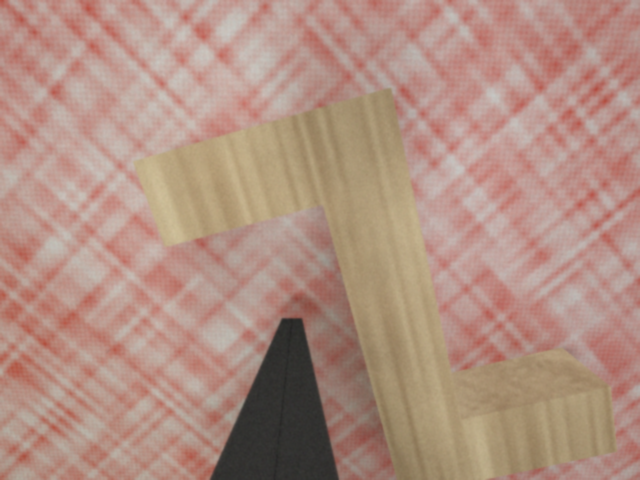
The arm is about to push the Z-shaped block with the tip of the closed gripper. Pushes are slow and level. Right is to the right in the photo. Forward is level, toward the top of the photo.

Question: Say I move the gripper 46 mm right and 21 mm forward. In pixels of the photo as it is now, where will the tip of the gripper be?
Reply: (428, 274)

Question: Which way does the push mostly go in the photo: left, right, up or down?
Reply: right

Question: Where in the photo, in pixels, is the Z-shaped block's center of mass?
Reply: (389, 303)

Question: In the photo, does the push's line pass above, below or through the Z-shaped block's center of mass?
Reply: Above it

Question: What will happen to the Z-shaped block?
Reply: It slides, and turns clockwise by about 10° (seen from above).
